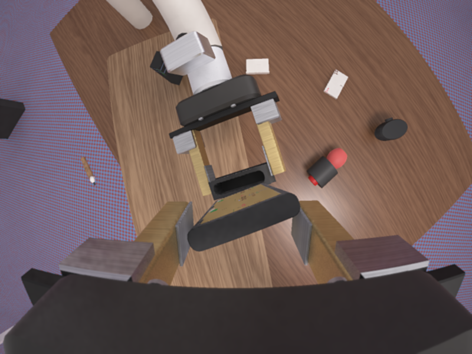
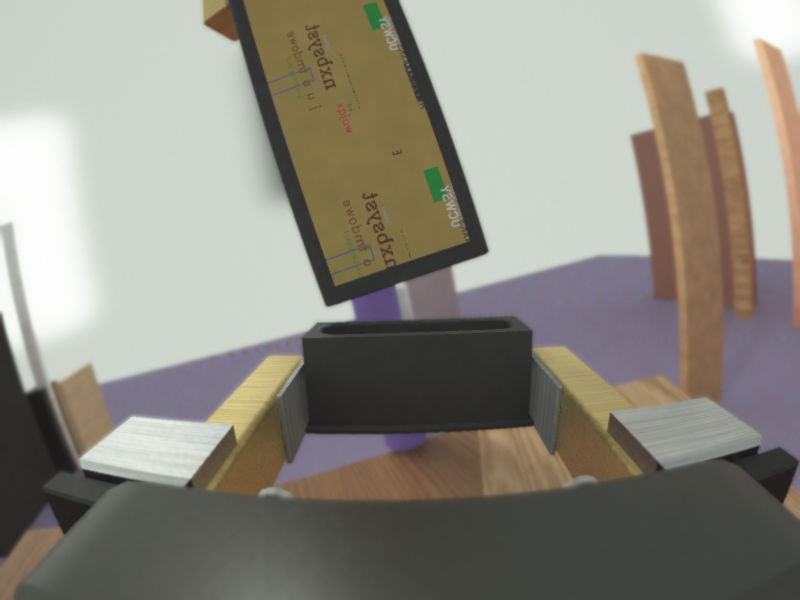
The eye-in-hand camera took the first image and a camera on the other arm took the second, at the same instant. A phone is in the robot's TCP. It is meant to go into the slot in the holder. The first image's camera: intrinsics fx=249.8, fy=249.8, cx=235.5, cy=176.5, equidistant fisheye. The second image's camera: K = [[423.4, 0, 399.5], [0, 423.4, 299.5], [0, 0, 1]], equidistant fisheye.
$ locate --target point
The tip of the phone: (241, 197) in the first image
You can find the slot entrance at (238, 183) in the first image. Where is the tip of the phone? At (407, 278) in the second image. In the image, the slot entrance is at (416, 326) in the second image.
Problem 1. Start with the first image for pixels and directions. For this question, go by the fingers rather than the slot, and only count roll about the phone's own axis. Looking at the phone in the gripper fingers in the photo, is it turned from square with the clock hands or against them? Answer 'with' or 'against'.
against

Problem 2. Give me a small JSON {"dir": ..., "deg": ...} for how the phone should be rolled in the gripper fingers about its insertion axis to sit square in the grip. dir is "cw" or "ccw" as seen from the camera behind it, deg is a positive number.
{"dir": "cw", "deg": 21}

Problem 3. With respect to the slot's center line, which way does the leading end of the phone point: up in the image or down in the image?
down

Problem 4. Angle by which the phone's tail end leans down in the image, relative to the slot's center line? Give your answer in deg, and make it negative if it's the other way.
-6

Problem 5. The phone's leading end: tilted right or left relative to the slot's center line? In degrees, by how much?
left, 15°

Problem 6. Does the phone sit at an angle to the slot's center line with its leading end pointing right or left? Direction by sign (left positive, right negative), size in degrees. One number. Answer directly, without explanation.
15

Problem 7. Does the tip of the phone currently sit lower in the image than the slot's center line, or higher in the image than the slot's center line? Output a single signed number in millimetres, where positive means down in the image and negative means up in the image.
10.6

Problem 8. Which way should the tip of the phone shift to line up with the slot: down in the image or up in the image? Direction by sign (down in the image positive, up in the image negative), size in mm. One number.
-10.6

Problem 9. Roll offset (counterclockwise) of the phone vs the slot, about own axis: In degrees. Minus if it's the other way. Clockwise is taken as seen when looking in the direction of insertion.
3

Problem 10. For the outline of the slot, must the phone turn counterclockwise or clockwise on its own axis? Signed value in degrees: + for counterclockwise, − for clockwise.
-3

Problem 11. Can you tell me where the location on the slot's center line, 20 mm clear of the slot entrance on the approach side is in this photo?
(231, 186)

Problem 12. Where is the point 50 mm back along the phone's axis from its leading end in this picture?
(241, 204)

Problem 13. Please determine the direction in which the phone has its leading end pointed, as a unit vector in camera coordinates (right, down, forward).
[0.01, -0.01, 1.00]

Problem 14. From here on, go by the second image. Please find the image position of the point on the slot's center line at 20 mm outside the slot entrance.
(414, 248)

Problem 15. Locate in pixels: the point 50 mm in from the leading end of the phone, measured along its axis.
(350, 111)

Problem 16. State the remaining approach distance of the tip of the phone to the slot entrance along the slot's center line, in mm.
11.2 mm

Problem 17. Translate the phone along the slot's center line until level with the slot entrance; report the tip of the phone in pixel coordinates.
(408, 317)

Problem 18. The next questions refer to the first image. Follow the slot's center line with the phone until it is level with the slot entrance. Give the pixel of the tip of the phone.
(244, 195)

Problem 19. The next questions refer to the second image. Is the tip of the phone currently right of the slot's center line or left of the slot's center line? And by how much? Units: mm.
left, 2.1 mm

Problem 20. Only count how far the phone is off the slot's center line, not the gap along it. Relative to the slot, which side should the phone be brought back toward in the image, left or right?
Right
